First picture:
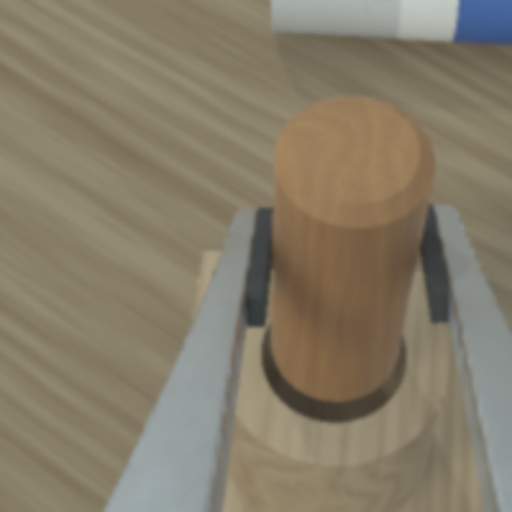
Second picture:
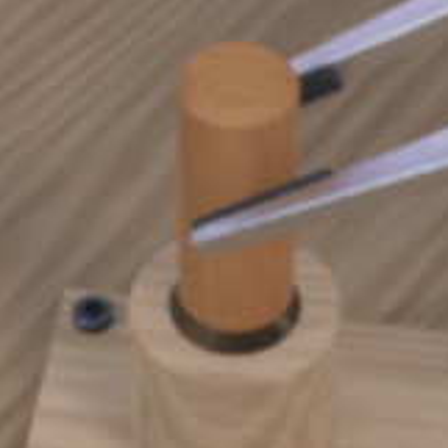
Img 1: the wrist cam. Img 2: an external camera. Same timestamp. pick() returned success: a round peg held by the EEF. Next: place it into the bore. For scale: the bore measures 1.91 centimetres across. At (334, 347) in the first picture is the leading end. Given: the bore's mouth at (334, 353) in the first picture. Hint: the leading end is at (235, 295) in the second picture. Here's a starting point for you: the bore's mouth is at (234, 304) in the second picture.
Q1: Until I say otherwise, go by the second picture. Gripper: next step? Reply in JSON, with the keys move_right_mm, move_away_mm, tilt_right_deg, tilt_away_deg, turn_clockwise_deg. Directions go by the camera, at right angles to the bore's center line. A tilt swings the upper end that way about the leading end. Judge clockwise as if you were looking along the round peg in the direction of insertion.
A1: {"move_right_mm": -0.1, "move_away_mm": 0.0, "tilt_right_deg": 0, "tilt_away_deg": 0, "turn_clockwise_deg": 0}

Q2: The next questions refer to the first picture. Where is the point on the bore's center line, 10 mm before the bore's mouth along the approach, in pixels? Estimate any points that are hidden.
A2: (337, 317)

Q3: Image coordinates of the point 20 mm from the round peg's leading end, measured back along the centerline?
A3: (343, 269)

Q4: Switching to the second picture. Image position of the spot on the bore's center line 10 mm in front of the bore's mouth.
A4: (235, 257)

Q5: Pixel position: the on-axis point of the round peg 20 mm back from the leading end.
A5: (236, 198)

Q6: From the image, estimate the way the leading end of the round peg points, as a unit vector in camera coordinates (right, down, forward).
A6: [0.01, 0.76, 0.65]

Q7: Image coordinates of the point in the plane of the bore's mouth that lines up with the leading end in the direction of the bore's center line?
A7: (235, 304)

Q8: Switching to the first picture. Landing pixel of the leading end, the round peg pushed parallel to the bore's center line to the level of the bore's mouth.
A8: (334, 354)
